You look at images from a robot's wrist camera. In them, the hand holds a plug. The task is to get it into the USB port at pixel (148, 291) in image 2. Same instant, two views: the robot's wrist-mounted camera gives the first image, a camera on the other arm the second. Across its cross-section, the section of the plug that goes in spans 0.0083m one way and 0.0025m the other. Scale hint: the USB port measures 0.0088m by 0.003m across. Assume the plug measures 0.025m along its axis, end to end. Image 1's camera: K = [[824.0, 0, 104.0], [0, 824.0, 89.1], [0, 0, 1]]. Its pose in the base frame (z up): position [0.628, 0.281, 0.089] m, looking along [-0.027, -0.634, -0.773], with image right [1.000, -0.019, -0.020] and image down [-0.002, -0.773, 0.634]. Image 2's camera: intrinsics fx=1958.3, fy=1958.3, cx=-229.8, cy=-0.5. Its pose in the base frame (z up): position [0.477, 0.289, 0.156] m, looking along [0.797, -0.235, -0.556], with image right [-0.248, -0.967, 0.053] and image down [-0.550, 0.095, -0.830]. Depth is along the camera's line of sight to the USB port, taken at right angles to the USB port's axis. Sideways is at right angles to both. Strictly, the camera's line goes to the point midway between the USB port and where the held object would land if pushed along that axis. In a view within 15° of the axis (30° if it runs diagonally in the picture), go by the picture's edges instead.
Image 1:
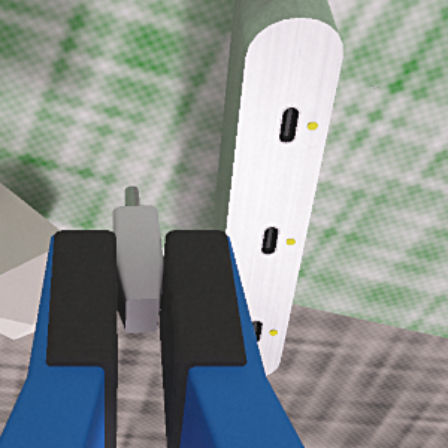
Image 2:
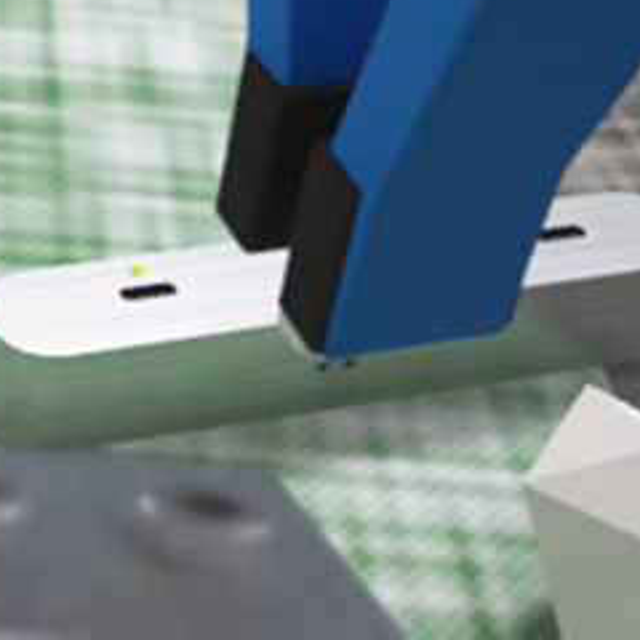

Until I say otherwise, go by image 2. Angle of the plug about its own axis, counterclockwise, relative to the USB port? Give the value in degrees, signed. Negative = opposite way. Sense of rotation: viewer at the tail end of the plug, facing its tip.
-1
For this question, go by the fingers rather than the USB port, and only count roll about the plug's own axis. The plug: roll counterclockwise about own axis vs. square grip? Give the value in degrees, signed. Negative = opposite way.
0
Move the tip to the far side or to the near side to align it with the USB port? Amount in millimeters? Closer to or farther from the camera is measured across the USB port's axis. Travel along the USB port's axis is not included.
far side, 18.5 mm
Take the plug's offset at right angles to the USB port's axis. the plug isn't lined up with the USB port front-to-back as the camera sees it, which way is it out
forward, toward the camera
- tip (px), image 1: [131, 200]
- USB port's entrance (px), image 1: [288, 125]
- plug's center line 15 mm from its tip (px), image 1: [137, 266]
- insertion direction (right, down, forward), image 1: [0.02, -0.63, 0.77]
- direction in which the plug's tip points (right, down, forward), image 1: [-0.05, -0.65, 0.76]
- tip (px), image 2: [326, 379]
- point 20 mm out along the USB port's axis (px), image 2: [172, 179]
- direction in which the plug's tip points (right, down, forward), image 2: [-0.05, 0.87, 0.50]
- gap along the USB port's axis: 9.9 mm
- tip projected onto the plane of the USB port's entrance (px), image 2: [309, 435]
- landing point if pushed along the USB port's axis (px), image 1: [130, 162]
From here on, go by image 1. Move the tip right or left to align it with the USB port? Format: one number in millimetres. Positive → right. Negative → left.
30.3
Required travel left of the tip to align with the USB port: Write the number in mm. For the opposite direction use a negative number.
-30.3
